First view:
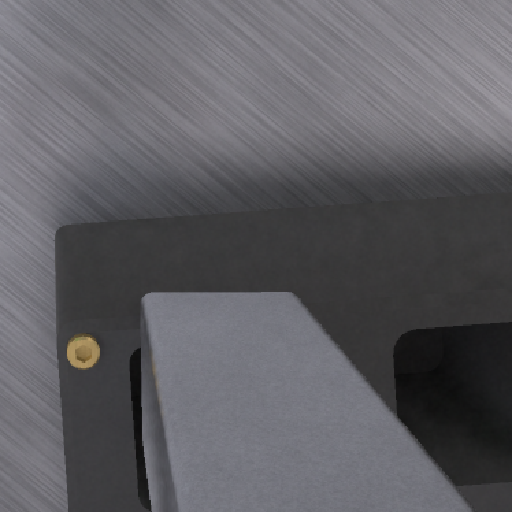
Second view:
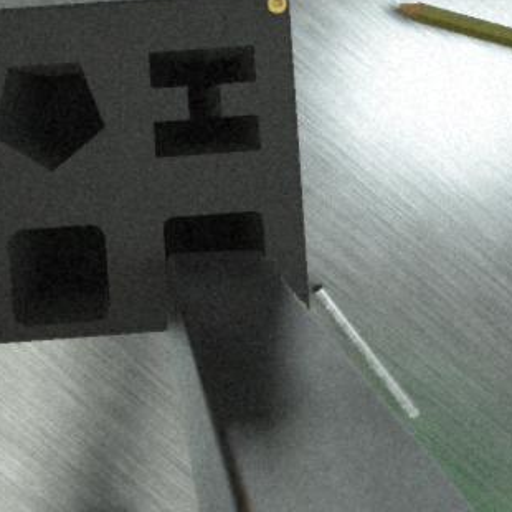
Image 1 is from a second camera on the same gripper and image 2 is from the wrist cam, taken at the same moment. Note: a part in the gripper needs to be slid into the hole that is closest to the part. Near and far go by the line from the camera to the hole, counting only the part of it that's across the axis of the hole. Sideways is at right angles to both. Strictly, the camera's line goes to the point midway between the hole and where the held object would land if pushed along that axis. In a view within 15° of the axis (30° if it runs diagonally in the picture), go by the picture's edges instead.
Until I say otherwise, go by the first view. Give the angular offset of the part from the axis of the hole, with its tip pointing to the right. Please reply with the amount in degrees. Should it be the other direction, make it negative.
2
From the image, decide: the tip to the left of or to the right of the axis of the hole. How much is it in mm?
5.2 mm right
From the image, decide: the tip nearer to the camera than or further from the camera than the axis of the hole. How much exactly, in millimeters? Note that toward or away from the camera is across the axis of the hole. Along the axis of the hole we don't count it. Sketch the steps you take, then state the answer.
The first view: tip at (222, 373), hole at (217, 424)
The second view: tip at (215, 298), hole at (216, 263)
Let g be the gap along the axis, d the offset away from the first view's camera, and s the offset to the right in the first view
s ≈ 5.2 mm
In the first view it looks -8.2 mm out along the axis: 0.49 g + 0.87 d - 0.02 s = -8.2
In the second view it looks 10.3 mm out along the axis: 0.34 g - 0.94 d - 0.01 s = 10.3
Solving: g = 1.8 mm, d = -10.3 mm
So: 10.3 mm nearer
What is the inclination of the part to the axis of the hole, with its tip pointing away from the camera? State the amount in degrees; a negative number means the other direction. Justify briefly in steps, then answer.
If it were straight, the part would be seen about 27° from end-on
It's seen about 23° from end-on
Its back end leans 27 - 23 = 4° nearer to the camera, so its tip points further from the camera
So: 4
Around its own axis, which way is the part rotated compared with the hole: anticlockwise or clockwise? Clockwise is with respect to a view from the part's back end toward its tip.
clockwise
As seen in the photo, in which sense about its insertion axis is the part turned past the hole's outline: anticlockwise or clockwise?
clockwise
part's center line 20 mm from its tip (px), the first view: (239, 417)
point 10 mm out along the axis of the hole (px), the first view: (227, 450)
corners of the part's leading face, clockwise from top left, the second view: (166, 253), (262, 250), (262, 343), (167, 347)
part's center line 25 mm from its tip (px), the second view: (231, 336)
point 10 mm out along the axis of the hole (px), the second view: (220, 273)
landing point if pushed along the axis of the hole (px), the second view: (214, 296)
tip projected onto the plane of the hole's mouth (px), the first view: (220, 369)
